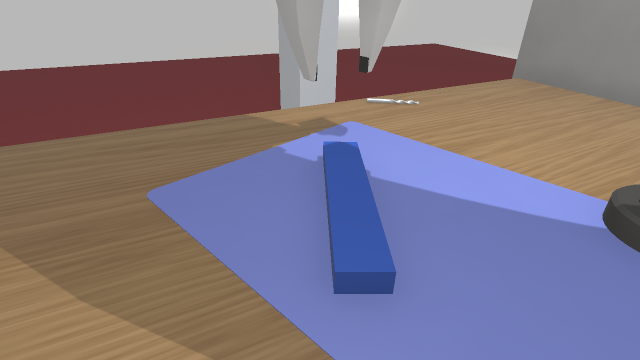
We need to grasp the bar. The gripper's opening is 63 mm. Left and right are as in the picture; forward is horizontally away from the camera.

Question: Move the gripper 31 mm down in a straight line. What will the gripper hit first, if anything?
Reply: Nothing
